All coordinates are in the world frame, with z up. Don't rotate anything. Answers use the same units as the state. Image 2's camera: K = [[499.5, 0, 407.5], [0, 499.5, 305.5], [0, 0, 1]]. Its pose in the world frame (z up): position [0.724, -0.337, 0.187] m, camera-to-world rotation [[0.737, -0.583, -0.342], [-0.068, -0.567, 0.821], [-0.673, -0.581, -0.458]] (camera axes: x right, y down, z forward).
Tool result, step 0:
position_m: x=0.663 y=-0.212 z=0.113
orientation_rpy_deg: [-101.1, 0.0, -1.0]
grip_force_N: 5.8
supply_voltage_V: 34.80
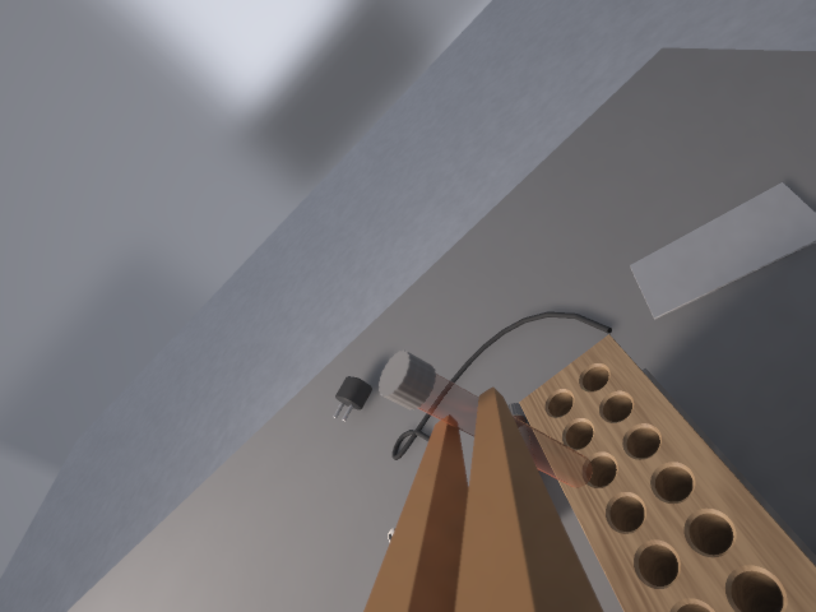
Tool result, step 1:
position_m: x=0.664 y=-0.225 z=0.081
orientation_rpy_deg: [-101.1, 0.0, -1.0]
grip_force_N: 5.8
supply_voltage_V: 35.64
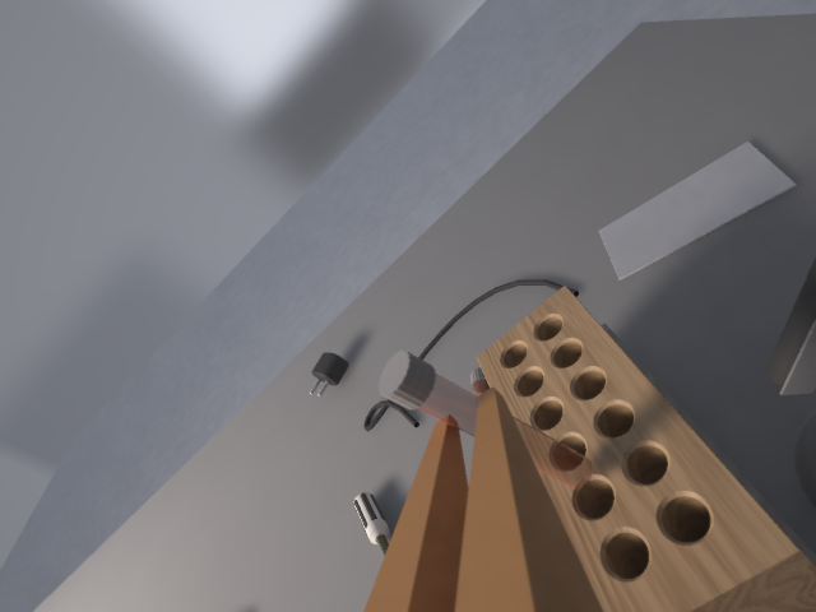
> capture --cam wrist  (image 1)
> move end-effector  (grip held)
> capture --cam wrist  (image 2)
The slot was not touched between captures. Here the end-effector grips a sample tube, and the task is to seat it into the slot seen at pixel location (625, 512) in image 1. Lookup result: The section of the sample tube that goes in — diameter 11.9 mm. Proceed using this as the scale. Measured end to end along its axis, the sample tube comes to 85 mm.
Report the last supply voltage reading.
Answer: 35.64 V
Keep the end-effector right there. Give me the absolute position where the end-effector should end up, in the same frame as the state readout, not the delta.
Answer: x=0.664 y=-0.225 z=0.081
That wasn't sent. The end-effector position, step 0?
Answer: x=0.663 y=-0.212 z=0.113
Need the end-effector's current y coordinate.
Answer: -0.225 m
